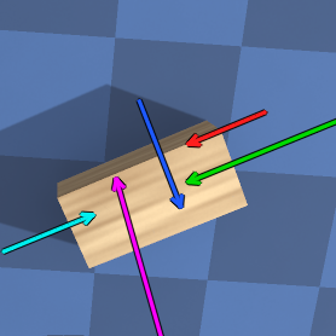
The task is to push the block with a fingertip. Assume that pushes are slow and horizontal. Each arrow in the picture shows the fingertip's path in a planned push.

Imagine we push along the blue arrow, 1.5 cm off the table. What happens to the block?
It slides, and turns clockwise by about 40° (seen from above).
